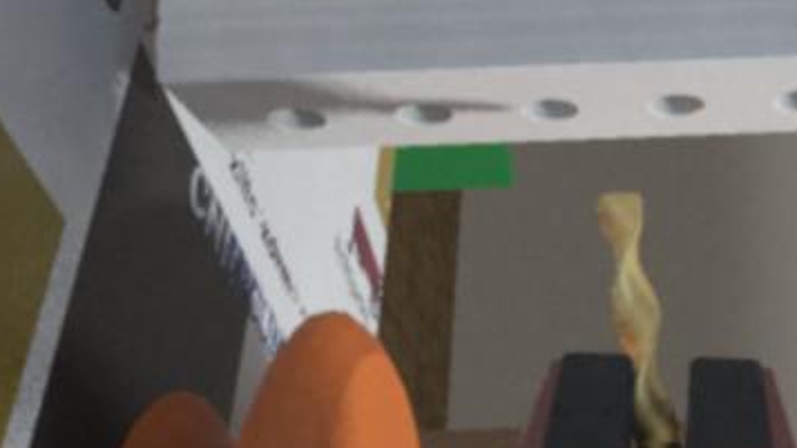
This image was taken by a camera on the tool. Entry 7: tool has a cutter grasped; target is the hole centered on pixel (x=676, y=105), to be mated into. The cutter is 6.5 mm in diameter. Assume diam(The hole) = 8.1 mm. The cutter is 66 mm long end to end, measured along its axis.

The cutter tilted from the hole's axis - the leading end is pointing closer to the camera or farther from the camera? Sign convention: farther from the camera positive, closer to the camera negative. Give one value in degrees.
5
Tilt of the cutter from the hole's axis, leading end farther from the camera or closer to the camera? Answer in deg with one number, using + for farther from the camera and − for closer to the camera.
5
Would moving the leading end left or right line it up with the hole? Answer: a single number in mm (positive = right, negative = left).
9.0
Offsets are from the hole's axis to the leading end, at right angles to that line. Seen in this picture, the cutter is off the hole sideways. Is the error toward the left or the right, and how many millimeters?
Toward the left, 9.0 mm
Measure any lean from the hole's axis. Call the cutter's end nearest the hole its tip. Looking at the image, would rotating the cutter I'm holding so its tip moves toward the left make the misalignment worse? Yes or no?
Yes
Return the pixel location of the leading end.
(618, 196)
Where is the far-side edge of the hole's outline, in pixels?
(676, 115)
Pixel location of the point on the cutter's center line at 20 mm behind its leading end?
(639, 328)
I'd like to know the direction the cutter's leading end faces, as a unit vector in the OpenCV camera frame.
[-0.15, -0.95, 0.28]
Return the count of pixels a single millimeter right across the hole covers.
6.8
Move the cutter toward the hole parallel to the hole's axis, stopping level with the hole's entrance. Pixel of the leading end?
(614, 103)
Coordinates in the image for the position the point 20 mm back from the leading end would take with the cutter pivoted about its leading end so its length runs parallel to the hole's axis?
(622, 333)
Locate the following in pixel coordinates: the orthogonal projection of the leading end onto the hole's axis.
(680, 198)
